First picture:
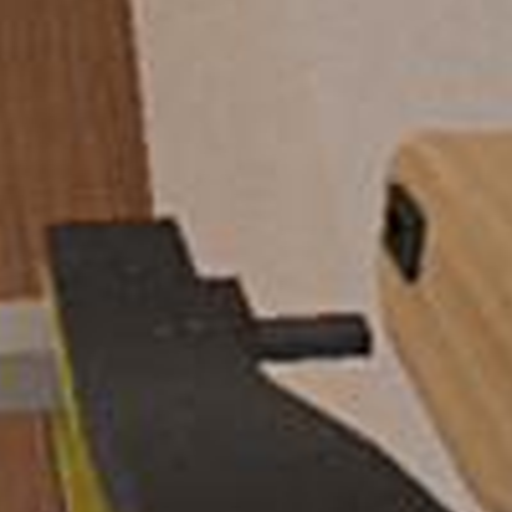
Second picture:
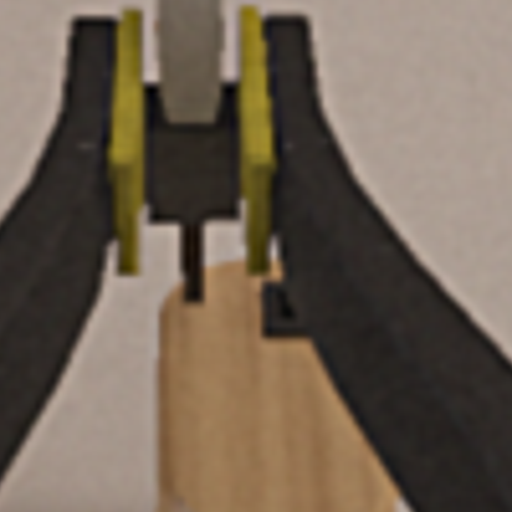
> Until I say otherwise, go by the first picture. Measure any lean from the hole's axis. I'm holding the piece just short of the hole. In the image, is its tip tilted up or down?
Up
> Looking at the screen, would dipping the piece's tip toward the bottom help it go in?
Yes
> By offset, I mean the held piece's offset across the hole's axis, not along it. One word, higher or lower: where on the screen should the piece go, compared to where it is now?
higher
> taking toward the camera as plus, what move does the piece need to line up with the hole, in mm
+4.4 mm
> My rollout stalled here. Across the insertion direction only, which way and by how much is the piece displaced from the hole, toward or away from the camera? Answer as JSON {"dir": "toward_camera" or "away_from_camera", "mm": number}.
{"dir": "away_from_camera", "mm": 4.4}
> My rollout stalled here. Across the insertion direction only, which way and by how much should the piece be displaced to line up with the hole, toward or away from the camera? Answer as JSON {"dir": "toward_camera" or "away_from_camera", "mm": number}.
{"dir": "toward_camera", "mm": 4.4}
